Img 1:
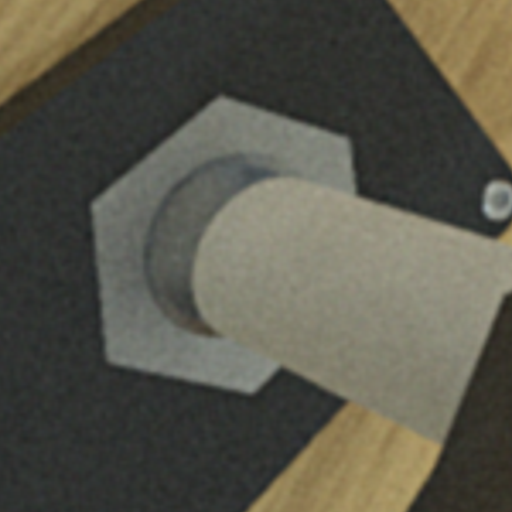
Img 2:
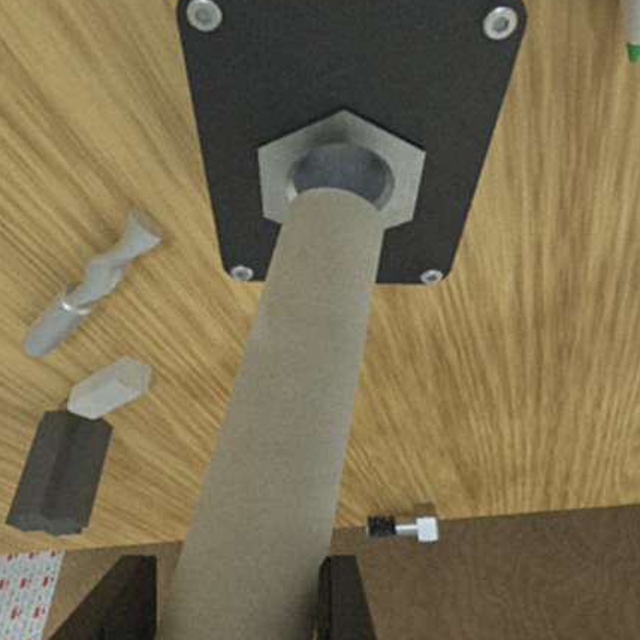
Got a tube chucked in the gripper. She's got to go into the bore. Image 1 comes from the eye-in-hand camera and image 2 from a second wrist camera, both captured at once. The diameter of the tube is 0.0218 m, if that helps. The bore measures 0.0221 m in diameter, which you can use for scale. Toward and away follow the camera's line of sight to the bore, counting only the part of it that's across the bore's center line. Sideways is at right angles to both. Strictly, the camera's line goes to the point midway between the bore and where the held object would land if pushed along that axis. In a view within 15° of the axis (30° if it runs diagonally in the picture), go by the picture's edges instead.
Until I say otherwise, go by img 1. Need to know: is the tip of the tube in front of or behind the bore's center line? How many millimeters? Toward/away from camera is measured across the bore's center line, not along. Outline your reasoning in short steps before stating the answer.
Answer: Img 1: tip at [269, 258], bore at [236, 243]
Img 2: tip at [334, 222], bore at [339, 186]
Let g be the gap along the axis, d the offset away from img 1's camera, and s the offset downward in img 1
s ≈ 0.5 mm
In img 1 it looks 5.0 mm out along the axis: 0.34 g + 0.94 d = 5.0
In img 2 it looks 7.9 mm out along the axis: 0.68 g + 0.3 d - 0.67 s = 7.9
Solving: g = 11.6 mm, d = 1.1 mm
So: 1.1 mm behind
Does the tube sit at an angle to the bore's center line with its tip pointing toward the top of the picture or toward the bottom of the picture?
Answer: up
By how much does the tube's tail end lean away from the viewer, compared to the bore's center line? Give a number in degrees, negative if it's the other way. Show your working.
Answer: If it were straight, the tube would be seen about 21° from end-on
It's seen about 32° from end-on
Its tail end leans 32 - 21 = 11° away from the viewer, so its tip points toward the viewer
So: +11
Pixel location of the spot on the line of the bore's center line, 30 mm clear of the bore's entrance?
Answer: [313, 269]
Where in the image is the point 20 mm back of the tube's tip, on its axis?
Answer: [347, 289]
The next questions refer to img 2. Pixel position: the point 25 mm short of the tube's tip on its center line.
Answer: [311, 318]
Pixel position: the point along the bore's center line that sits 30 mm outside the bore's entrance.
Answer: [341, 289]
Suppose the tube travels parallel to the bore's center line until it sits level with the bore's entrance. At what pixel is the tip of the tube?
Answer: [334, 186]
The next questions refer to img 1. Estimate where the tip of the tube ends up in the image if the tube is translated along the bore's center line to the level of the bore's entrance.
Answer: [241, 249]
